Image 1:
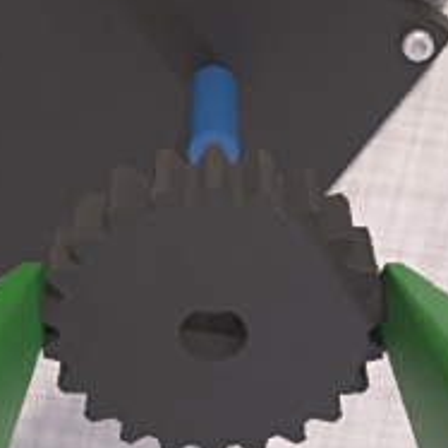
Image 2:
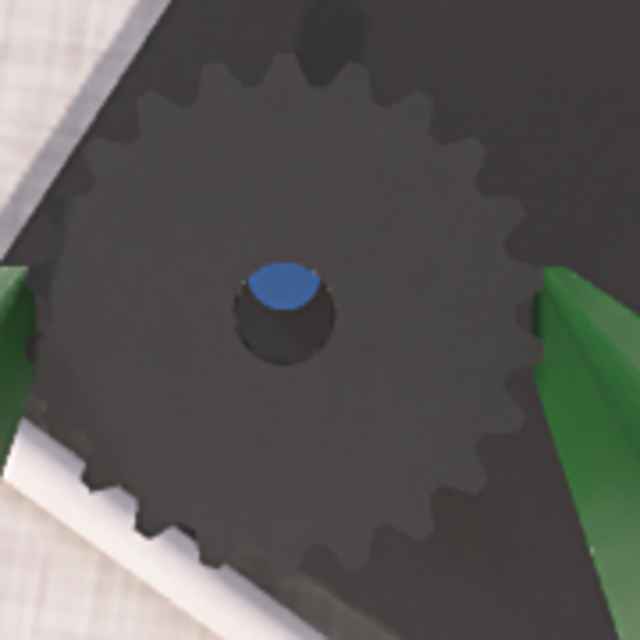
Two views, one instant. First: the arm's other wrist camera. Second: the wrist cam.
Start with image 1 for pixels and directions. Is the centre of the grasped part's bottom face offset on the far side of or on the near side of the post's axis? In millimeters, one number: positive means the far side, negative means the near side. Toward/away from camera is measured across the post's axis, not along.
-2.2
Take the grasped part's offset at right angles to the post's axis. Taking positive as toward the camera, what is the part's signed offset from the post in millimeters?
+2.2 mm
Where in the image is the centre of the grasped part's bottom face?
x=213, y=287
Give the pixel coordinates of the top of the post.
x=213, y=153
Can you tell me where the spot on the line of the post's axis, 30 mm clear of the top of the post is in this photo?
x=213, y=246
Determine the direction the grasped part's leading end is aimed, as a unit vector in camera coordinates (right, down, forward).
[0.00, -0.54, 0.84]
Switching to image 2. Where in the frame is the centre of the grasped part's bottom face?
x=284, y=310
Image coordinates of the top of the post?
x=284, y=273
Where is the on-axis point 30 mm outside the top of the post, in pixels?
x=284, y=283
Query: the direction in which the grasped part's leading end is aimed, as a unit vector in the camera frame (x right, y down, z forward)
[0.00, 0.05, 1.00]
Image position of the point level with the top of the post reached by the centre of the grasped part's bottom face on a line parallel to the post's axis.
x=284, y=291
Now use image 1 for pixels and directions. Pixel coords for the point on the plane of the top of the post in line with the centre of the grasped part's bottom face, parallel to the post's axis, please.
x=213, y=142
